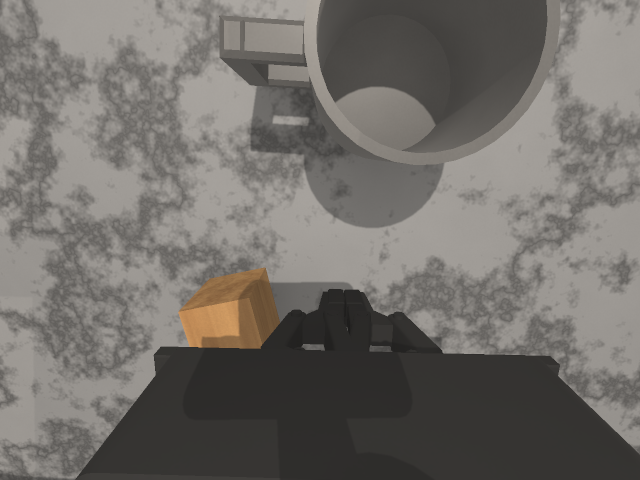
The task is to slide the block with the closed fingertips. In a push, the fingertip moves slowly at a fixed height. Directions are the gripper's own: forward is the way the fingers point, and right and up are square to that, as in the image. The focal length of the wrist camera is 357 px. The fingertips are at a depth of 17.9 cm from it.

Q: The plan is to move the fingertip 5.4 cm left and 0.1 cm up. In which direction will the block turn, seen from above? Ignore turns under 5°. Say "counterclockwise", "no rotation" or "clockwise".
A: counterclockwise
